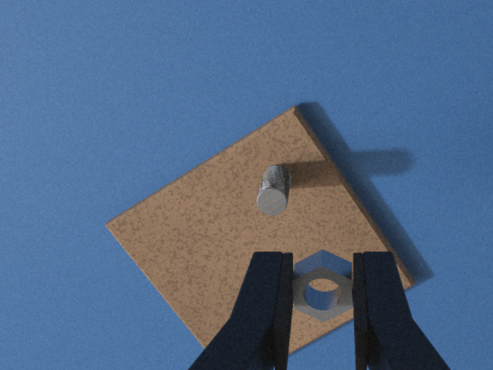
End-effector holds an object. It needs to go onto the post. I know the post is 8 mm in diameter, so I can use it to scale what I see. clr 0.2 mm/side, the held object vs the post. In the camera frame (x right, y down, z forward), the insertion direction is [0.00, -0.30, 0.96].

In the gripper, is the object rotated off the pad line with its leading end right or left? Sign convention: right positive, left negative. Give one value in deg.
2
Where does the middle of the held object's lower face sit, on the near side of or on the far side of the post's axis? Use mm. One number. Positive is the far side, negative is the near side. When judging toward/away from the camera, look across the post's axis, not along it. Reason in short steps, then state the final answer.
Leading end at (324, 276), post at (271, 202)
Gap along the axis ≈ 23.7 mm
Pushed straight on, it lands at (325, 230)
Its miss has a component of 21.7 px to the far side
Scale that way ≈ 3.58 px/mm
Offset = 21.7 / 3.58 = 6.1 mm
Answer: 6.1
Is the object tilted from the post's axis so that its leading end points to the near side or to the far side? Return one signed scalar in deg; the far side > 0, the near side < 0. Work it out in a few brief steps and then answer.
If it were straight, the object would be seen about 29° from end-on
It's seen about 36° from end-on
Its rear end leans 36 - 29 = 7° to the far side, so its leading end points to the near side
Answer: -7
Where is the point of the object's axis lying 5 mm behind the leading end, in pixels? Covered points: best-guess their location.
(323, 289)
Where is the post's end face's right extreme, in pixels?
(286, 203)
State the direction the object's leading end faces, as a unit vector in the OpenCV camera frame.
[0.04, -0.40, 0.92]
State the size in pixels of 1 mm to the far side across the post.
3.6
